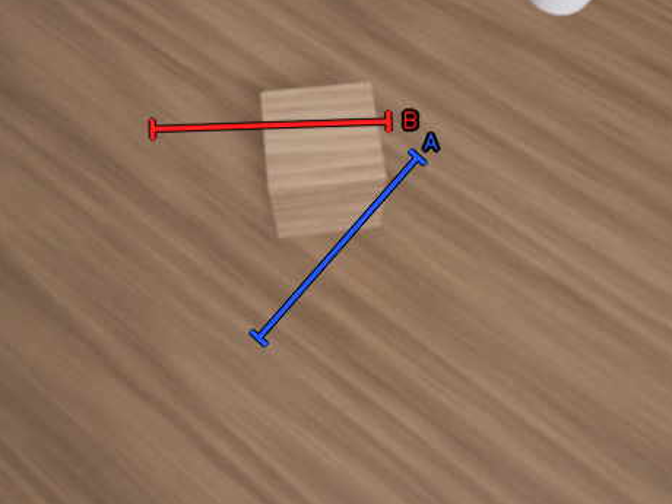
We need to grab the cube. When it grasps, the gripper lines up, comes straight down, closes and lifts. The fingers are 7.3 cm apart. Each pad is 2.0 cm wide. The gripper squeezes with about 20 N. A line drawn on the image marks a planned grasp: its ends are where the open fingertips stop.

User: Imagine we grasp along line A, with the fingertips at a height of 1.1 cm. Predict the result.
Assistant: A finger catches its edge, and pushes it aside.
